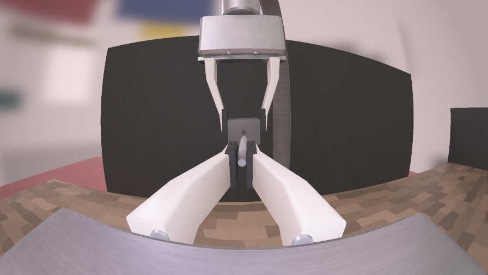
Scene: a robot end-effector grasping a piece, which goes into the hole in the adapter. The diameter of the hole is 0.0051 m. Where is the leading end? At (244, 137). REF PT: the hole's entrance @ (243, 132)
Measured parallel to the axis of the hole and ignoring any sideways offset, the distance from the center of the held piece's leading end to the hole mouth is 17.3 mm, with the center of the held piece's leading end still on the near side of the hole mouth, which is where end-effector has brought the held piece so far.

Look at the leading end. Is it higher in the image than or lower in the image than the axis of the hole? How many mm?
2.9 mm lower
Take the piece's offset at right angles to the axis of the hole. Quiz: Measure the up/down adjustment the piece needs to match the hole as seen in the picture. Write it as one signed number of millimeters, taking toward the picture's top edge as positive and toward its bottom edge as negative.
+2.9 mm
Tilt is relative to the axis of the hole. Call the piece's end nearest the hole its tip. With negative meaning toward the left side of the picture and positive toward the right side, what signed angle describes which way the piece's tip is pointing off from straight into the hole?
+4°
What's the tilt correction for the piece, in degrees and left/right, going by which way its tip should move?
4° left
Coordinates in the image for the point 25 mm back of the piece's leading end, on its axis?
(243, 143)
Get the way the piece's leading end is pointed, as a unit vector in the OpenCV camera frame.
[0.03, -0.21, 0.98]
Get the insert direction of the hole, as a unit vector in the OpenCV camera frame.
[-0.04, -0.21, 0.98]
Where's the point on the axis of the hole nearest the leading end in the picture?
(244, 135)
